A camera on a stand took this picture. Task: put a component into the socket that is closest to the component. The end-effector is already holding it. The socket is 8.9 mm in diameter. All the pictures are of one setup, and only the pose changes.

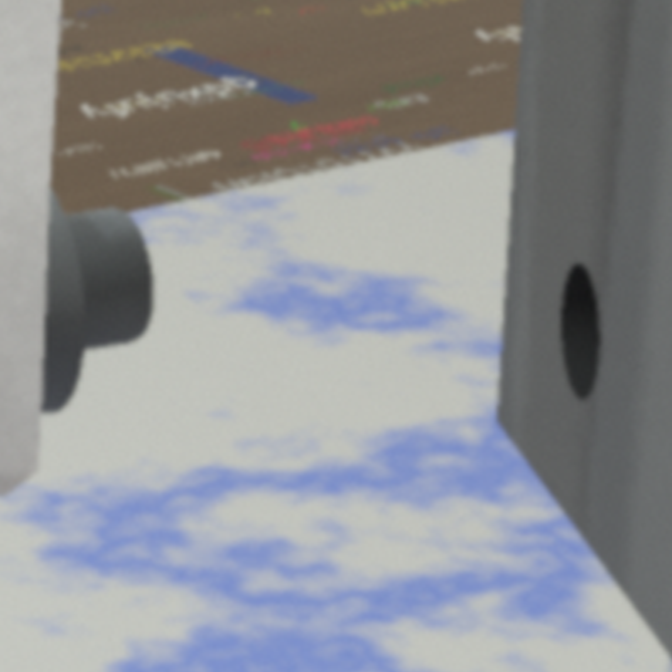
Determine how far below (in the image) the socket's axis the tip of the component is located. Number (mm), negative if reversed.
-4.5
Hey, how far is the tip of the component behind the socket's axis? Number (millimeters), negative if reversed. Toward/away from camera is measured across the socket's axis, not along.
-1.3
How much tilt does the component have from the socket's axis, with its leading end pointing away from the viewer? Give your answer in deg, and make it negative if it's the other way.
13.5
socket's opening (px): (580, 331)
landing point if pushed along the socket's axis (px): (583, 261)
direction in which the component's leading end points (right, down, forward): [0.87, -0.11, 0.49]

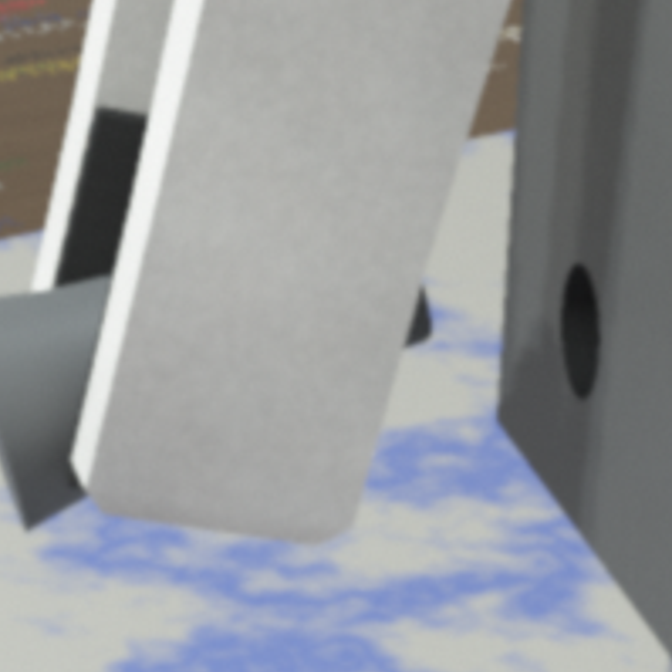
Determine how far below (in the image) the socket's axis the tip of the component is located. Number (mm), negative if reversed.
-3.8
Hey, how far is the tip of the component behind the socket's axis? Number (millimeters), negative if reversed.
4.2
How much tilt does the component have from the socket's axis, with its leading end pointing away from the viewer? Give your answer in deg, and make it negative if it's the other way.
-5.5
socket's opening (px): (580, 331)
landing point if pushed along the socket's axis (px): (559, 273)
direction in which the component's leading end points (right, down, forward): [0.94, -0.30, 0.18]

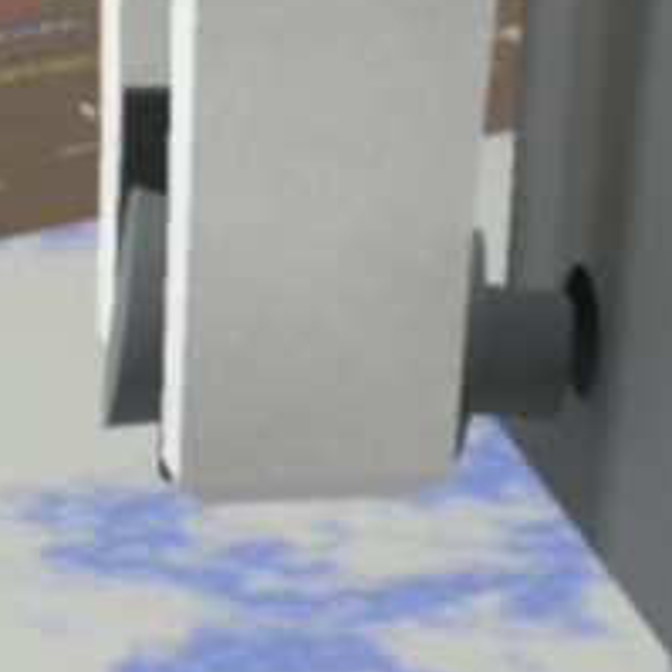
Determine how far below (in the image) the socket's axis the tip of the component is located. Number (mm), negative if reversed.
1.7
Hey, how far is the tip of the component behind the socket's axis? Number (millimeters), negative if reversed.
0.6
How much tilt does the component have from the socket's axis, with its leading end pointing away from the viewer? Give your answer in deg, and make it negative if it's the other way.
-6.4
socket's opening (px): (580, 331)
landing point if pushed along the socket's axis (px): (578, 357)
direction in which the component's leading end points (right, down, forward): [0.98, 0.13, 0.14]

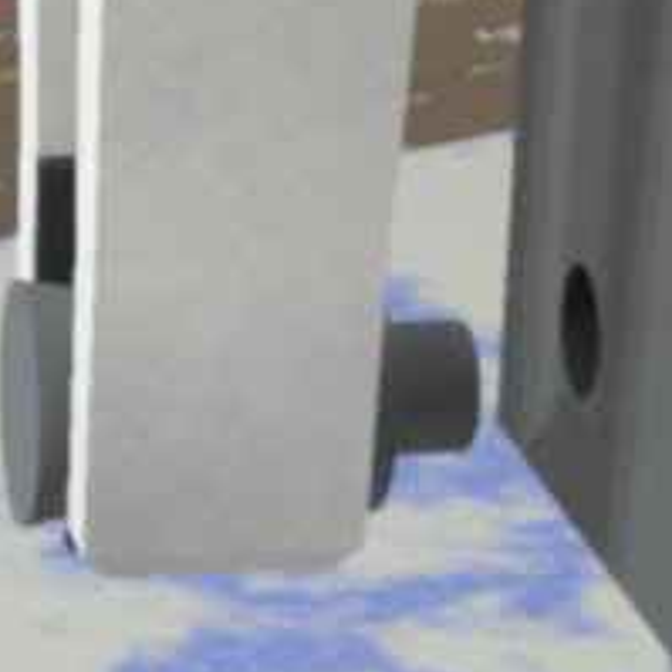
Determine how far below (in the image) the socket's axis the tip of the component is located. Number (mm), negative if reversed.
3.2
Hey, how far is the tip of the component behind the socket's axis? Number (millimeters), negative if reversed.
-0.8
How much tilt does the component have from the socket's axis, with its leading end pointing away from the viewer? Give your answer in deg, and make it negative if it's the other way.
0.4
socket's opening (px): (580, 331)
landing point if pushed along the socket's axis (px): (585, 380)
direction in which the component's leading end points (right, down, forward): [0.96, -0.02, 0.27]

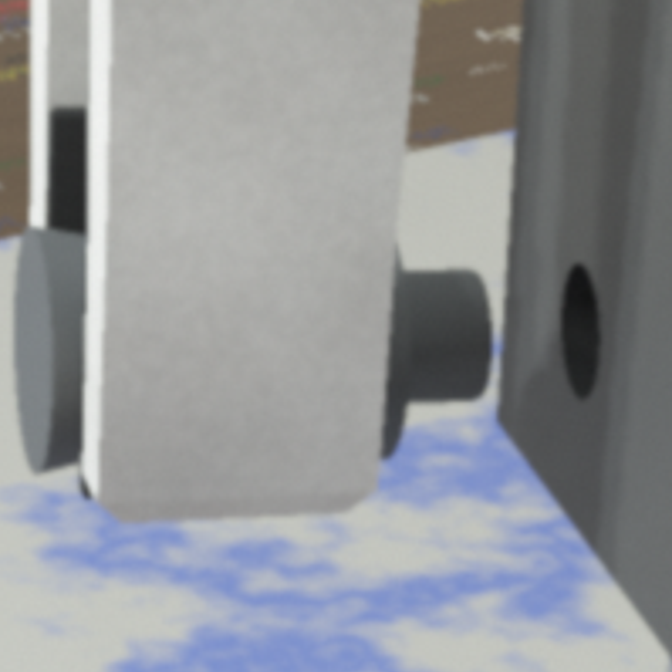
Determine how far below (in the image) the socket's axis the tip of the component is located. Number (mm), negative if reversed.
0.0
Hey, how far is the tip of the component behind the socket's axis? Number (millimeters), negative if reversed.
0.0
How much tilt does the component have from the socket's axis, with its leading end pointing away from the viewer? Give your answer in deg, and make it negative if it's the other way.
0.0
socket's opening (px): (580, 331)
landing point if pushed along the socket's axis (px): (580, 331)
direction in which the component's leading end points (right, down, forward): [0.96, -0.01, 0.27]

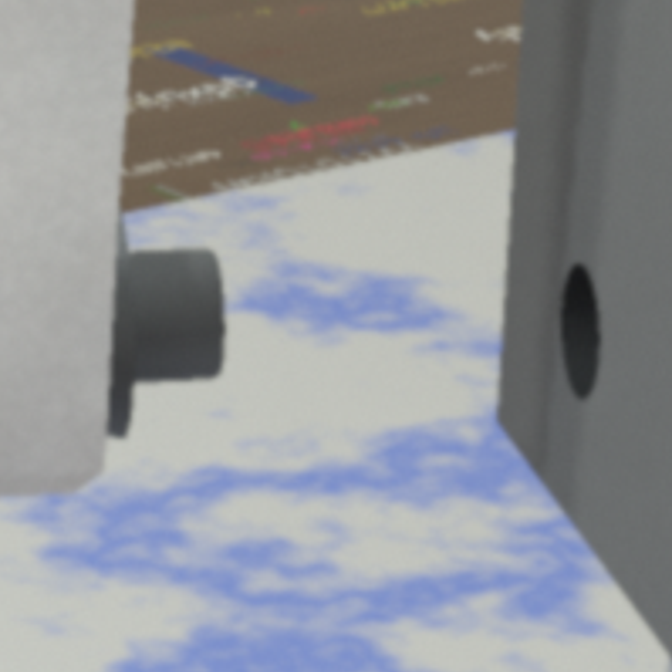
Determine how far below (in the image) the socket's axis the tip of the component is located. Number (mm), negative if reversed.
-1.9
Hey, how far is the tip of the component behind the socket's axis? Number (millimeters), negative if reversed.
5.7
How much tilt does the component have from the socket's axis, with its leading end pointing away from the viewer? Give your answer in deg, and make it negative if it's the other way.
-2.6
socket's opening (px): (580, 331)
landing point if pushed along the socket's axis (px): (554, 302)
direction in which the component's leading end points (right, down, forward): [0.97, -0.03, 0.22]
